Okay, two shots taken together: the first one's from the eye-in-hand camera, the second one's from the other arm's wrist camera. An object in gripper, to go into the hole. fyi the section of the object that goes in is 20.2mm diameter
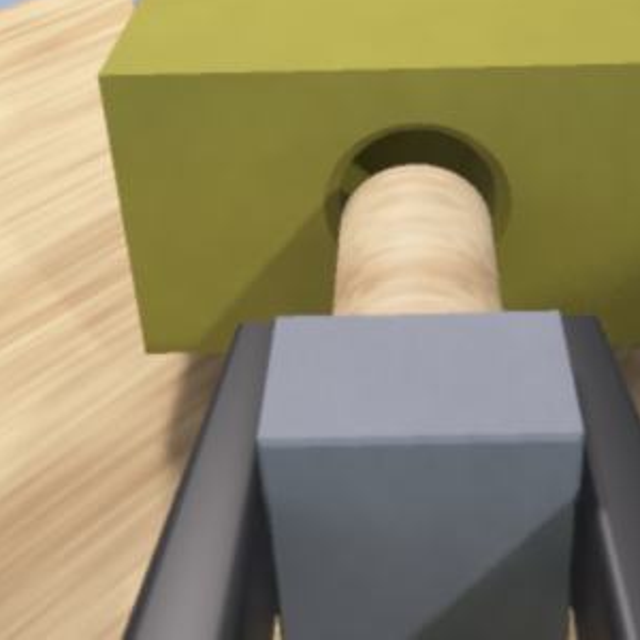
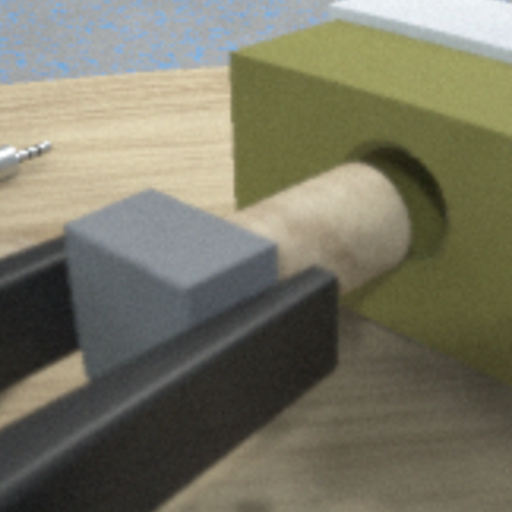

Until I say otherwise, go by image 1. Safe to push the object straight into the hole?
Yes. It's lined up and straight, so slide it straight in.
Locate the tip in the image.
(415,230)
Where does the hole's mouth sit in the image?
(417,205)
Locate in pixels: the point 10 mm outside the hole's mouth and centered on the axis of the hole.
(419,246)
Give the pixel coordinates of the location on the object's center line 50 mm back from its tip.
(422,525)
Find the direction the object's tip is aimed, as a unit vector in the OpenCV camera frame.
[0.00, -0.47, 0.88]
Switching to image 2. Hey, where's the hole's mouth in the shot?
(391,208)
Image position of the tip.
(364,217)
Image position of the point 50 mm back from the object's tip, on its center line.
(145,329)
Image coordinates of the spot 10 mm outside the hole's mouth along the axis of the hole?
(355,226)
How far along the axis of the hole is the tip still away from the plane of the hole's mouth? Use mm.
7 mm
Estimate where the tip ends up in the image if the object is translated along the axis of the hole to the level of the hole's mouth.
(389,205)
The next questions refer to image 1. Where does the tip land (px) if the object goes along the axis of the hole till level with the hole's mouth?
(415,202)
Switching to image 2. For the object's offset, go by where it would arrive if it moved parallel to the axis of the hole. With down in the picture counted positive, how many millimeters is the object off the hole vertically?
-1 mm
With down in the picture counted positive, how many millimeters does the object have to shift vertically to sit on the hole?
1 mm
